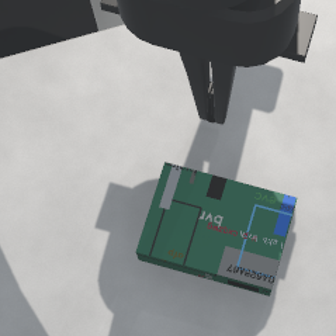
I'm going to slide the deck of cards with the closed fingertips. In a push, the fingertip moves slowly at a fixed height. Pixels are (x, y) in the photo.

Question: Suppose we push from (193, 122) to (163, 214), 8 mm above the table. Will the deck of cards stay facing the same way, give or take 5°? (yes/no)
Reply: no
